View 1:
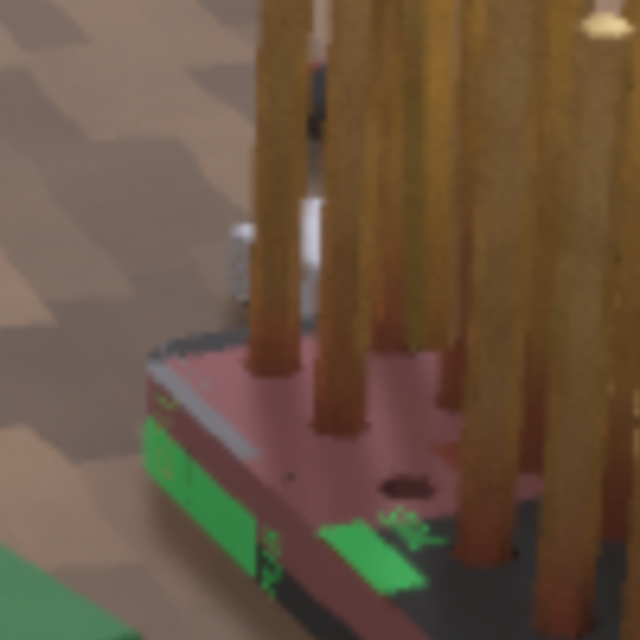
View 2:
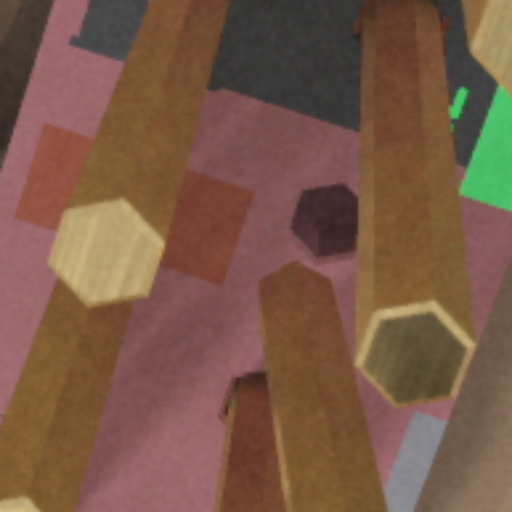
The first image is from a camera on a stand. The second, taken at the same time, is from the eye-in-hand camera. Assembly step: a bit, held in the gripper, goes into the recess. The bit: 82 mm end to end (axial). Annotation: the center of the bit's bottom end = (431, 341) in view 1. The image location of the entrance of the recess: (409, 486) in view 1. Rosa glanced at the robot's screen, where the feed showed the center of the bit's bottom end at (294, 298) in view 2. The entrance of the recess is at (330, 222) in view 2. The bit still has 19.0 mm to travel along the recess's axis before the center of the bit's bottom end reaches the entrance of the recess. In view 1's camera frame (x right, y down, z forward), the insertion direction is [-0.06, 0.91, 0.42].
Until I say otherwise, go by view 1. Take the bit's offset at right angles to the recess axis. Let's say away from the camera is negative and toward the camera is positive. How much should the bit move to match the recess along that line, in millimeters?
+2 mm
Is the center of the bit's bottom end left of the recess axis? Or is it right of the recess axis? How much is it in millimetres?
Right, 2 mm
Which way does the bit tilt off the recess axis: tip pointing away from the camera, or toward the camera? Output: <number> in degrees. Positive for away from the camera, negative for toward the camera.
+5
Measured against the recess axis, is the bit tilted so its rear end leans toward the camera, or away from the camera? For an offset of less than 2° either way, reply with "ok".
Toward
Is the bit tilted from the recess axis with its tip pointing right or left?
Right
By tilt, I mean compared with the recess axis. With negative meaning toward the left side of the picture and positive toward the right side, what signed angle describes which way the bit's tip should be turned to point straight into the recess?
-3°
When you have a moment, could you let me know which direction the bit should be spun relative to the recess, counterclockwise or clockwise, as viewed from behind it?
Clockwise
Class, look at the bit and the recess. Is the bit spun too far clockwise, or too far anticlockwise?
anticlockwise
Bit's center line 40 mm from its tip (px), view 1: (431, 45)
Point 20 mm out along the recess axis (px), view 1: (416, 339)
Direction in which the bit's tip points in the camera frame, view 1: [-0.01, 0.86, 0.50]
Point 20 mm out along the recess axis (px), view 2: (325, 304)
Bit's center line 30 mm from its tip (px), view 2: (323, 447)
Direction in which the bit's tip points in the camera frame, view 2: [0.00, -0.22, 0.97]
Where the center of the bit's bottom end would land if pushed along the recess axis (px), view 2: (301, 220)
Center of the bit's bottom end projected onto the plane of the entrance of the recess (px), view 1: (424, 480)
